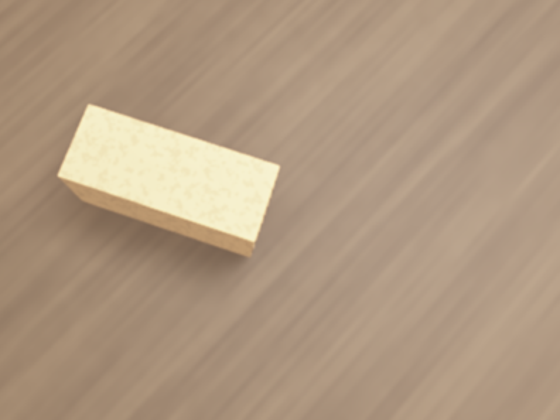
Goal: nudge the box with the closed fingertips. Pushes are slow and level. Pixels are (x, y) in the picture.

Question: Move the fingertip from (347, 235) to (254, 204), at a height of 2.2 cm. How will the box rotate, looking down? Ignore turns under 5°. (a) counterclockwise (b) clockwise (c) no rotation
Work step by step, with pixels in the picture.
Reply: In the picture, it goes mostly left.
The center of mass is at (173, 184). Projected to the push's height, it's at (171, 178).
The push's line passes through the center of mass.
Pushing left, through the center of mass, slides it with almost no turn.
Answer: c
